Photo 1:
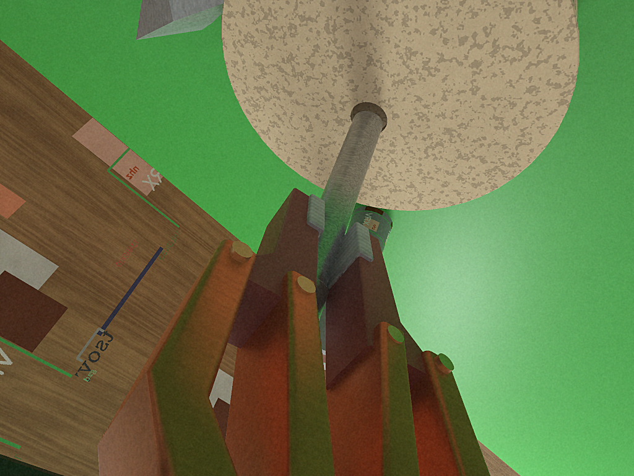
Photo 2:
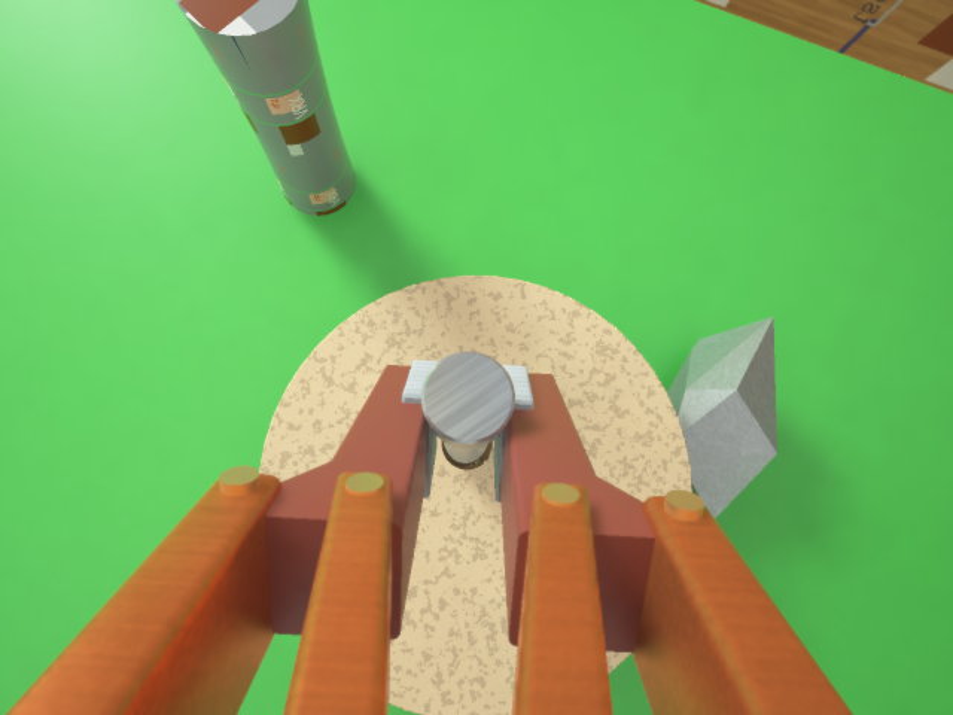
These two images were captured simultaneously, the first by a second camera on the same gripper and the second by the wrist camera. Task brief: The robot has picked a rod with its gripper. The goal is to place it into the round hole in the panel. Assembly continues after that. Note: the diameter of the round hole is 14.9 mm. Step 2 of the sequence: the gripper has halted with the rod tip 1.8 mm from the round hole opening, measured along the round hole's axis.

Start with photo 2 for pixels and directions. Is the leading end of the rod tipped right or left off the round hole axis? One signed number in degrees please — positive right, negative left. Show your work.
Leading end at (465, 442)
50 mm back along its center line: (466, 421)
If it were straight, that would be at (480, 438)
The difference has a component of 14.0 px left
At about 4.81 px/mm, that's 14.0 / 4.81 = 2.9 mm
Its rear end leans asin(2.9 / 50) = 3° that way, so its leading end points right
Final answer: +3
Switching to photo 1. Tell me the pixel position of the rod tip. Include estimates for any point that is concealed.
(367, 123)
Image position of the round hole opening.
(368, 118)
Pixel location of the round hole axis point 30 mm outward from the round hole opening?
(345, 169)
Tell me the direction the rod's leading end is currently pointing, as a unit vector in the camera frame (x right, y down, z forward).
[0.32, -0.80, 0.51]
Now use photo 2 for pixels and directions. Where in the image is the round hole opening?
(467, 443)
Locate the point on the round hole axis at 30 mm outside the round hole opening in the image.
(475, 442)
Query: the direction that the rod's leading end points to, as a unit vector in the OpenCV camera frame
[-0.02, 0.22, 0.98]
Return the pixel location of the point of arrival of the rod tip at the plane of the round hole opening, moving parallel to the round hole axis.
(465, 442)
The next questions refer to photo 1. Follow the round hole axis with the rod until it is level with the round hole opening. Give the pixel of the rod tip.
(369, 120)
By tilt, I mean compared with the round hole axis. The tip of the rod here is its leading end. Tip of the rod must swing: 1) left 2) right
2
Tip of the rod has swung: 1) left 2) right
1
